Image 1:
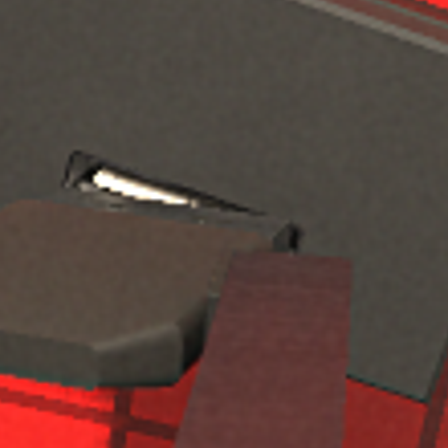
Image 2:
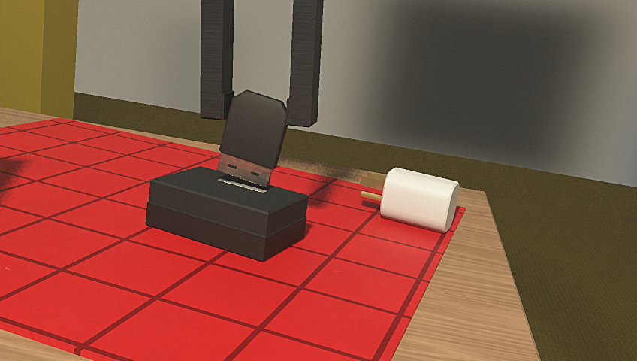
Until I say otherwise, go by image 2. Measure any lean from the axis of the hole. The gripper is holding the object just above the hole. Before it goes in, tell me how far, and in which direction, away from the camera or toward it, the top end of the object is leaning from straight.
2.2 degrees, toward the camera

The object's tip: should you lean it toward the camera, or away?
toward

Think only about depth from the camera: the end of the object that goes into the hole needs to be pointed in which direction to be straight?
Toward the camera

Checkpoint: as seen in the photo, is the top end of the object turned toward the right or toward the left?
right
